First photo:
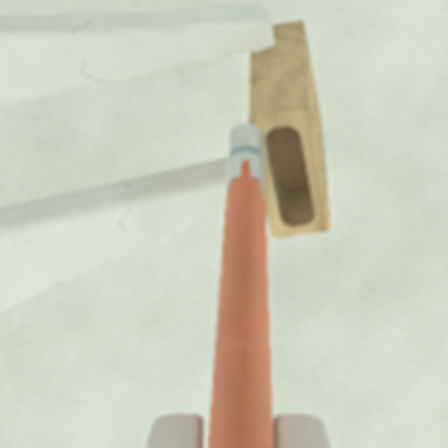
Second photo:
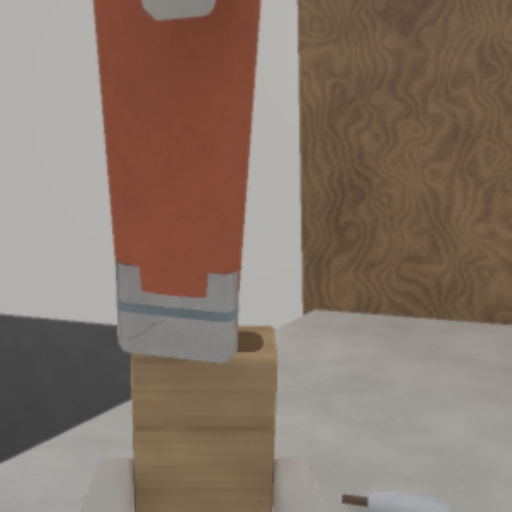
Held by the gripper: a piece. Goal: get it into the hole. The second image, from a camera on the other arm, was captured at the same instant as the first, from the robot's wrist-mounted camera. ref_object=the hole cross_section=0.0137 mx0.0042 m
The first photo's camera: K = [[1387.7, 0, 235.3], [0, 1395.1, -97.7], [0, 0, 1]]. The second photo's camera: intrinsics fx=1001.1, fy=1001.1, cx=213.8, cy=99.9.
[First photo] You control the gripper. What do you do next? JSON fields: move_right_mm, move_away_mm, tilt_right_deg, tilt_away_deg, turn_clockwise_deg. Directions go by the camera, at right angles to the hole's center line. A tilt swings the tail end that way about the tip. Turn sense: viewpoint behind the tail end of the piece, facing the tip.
{"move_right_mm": 5.1, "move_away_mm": 2.2, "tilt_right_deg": 0, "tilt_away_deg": 0, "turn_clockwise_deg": -10}
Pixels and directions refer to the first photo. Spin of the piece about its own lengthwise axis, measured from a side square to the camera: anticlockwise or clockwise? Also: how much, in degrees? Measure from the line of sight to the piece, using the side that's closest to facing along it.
1° anticlockwise
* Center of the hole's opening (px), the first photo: (290,177)
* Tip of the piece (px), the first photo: (246,172)
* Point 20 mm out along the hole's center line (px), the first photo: (293,284)
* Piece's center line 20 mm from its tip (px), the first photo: (244,280)
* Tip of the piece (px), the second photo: (177,348)
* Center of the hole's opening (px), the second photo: (204,341)
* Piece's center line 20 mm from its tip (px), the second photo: (176,185)
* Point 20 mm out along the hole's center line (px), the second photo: (205,186)
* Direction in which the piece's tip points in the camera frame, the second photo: [-0.01, 0.93, 0.36]
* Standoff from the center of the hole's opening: 2.4 mm
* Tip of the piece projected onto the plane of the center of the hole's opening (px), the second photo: (177,365)
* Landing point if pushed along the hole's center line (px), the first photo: (246,161)
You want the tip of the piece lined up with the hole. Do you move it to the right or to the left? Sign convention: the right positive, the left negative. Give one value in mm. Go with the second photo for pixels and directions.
3.0
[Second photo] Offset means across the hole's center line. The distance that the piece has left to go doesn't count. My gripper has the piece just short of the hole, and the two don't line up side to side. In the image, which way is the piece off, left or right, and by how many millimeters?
Left, 3.0 mm
